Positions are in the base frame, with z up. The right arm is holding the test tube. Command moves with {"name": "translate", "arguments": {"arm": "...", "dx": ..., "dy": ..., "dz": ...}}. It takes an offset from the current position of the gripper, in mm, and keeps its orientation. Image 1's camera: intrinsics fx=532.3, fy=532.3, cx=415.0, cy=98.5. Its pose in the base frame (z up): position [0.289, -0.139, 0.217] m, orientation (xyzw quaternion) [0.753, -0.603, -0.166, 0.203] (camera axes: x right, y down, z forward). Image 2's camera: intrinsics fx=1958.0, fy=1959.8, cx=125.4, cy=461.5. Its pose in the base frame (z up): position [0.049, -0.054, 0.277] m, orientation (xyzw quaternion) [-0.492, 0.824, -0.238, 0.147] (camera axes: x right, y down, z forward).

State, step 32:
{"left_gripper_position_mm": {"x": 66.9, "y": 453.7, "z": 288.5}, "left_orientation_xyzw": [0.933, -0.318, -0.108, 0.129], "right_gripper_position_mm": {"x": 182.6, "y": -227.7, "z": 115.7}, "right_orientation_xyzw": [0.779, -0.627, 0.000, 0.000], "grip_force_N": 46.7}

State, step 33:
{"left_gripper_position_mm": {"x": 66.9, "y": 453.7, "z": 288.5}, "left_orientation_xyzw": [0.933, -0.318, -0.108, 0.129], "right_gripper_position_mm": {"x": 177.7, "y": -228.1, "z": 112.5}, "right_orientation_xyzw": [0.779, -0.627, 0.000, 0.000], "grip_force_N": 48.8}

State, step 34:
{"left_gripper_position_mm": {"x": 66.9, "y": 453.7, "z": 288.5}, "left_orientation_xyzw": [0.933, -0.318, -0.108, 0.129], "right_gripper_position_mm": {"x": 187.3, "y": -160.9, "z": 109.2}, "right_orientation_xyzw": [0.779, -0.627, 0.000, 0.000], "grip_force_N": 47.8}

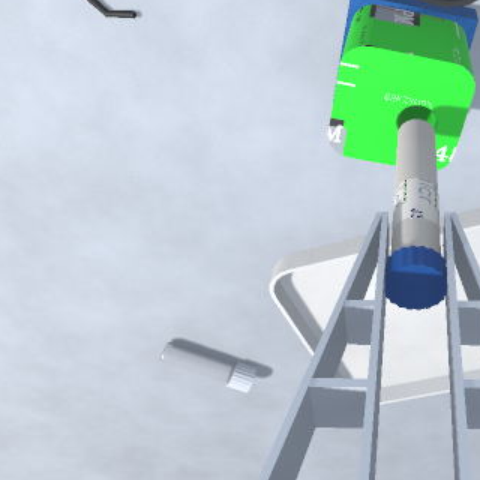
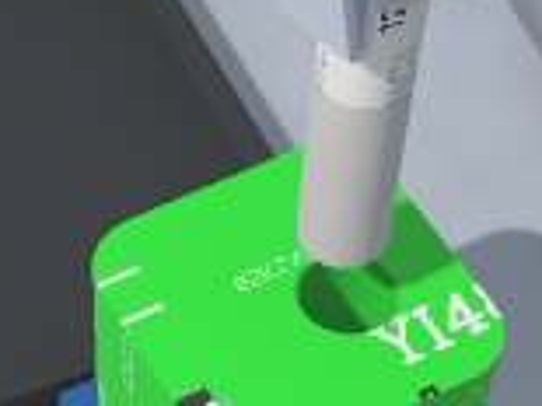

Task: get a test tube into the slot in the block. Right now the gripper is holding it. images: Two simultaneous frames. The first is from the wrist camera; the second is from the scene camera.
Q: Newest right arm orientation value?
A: [0.779, -0.627, 0.000, 0.000]
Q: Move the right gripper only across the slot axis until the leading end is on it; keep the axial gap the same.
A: {"name": "translate", "arguments": {"arm": "right", "dx": -2.4, "dy": -0.6, "dz": 0.0}}
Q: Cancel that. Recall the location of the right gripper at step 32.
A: {"x": 182.6, "y": -227.7, "z": 115.7}
